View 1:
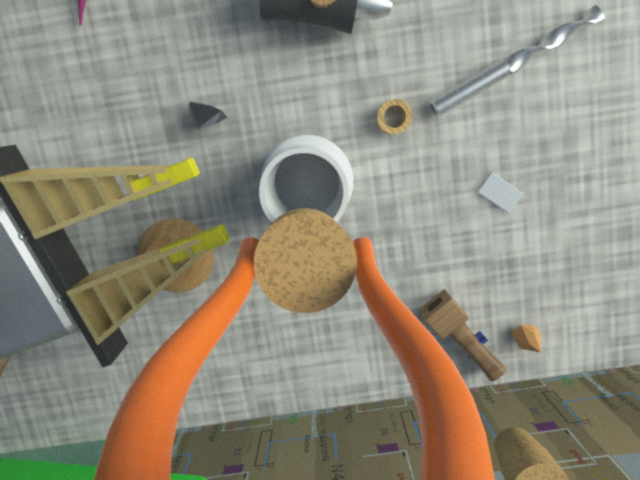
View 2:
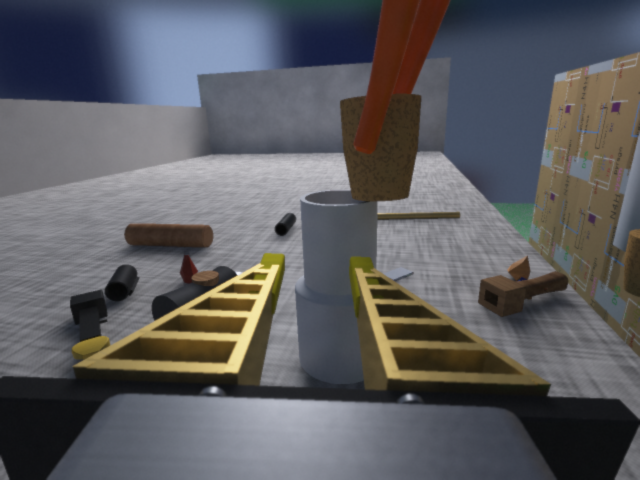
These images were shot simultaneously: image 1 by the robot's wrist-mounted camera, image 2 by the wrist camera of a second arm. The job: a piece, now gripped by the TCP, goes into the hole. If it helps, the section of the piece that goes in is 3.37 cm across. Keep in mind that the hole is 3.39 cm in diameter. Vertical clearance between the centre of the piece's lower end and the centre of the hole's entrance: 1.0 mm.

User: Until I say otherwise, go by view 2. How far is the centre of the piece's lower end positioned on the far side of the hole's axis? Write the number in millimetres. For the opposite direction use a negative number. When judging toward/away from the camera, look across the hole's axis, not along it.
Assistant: -6.1
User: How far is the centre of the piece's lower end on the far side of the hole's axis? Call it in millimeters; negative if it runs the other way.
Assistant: -6.1
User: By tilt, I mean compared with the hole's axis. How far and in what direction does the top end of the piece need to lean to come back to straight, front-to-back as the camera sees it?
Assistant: 3.5° toward the camera
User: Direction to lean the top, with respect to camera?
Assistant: Toward the camera.
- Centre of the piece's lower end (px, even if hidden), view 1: (303, 240)
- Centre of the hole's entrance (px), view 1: (304, 192)
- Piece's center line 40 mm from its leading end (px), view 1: (305, 261)
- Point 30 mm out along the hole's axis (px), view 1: (301, 202)
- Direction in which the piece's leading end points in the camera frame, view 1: [-0.05, -0.18, 0.98]
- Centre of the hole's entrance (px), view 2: (338, 196)
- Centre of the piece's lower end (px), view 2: (380, 196)
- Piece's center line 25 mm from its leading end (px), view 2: (379, 142)
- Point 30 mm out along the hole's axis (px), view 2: (337, 134)
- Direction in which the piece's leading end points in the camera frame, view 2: [0.04, 0.96, 0.26]
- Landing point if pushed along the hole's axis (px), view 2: (380, 198)
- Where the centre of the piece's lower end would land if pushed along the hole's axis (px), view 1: (303, 240)
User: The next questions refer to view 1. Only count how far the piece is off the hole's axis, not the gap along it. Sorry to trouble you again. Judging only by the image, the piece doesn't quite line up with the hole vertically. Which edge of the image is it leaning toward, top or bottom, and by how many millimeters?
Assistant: Bottom, 20.9 mm
